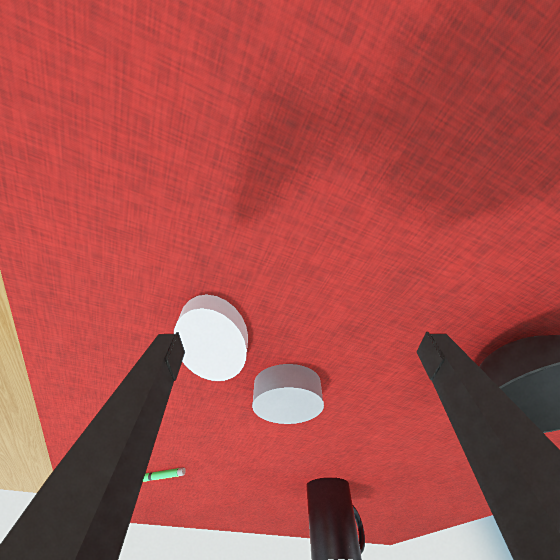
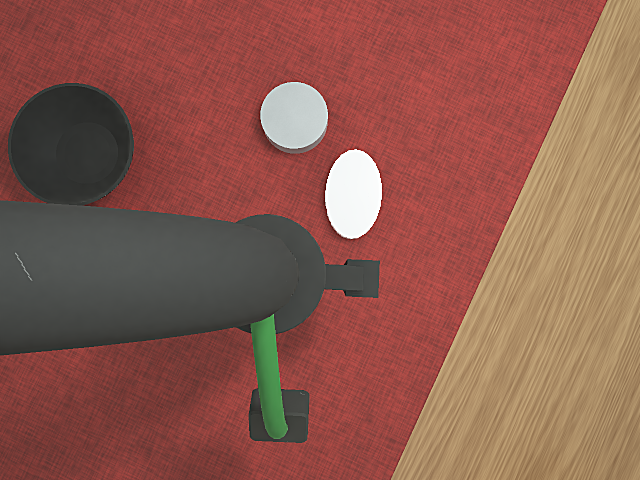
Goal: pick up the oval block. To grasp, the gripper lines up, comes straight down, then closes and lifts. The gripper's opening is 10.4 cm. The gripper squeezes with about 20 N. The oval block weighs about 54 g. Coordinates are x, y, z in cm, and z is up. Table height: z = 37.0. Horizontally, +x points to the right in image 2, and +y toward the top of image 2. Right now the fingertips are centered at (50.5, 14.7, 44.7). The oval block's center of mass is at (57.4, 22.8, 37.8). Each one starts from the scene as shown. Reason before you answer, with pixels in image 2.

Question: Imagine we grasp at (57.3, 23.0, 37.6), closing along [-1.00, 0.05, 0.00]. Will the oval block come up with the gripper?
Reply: Open fingertips: (301, 190) and (403, 195)
Their height above the table: 0.6 cm
Way in: clear.
The fingers overlap it by 0.9 cm from their tips.
Width at the pads: 5.6 cm
Once gripped, the pads press on it head-on.
Weight: about 54 g
Center of mass: (353, 194), 0.3 cm horizontally from the middle of where it's gripped
The pads can hold that.
Answer: Yes.

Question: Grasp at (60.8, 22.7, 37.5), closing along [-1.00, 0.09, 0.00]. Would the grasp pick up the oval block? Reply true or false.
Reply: Open fingertips: (336, 191) and (437, 199)
Their height above the table: 0.5 cm
Way in: a finger hits the oval block at (335, 196).
Answer: false

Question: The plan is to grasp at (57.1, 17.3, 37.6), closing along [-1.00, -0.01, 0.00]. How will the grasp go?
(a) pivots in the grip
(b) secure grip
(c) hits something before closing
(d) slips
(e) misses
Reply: Open fingertips: (299, 249) and (402, 248)
Their height above the table: 0.6 cm
Way in: clear.
Between the pads: nothing. They close 0.3 cm to the side of it.
Answer: e
